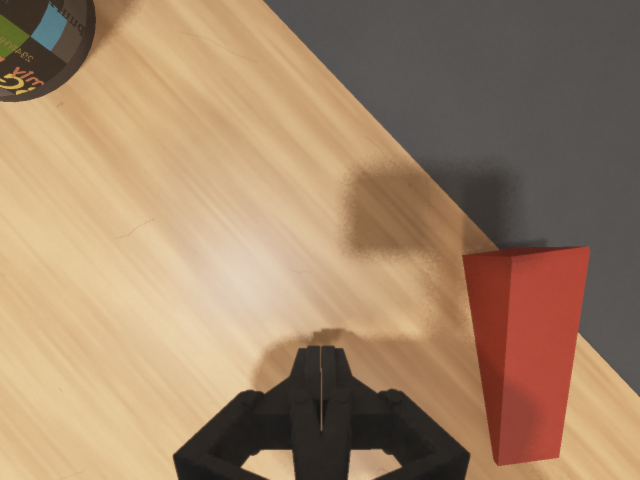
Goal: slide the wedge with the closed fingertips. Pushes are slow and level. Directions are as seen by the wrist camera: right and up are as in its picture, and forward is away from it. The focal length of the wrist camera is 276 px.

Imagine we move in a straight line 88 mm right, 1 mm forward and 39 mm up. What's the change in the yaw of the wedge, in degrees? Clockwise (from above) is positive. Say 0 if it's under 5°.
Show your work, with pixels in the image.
The push goes from (320, 363) to (548, 260).
In the image, it goes mostly right.
The center of mass is at (520, 331). Projected to the push's height, it's at (527, 334).
The push's line passes above the center of mass.
Pushing right, above the center of mass, turns it clockwise.
Answer: 47

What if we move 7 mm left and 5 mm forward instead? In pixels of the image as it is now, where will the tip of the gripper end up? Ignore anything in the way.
(303, 358)

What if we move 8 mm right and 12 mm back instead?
(344, 379)
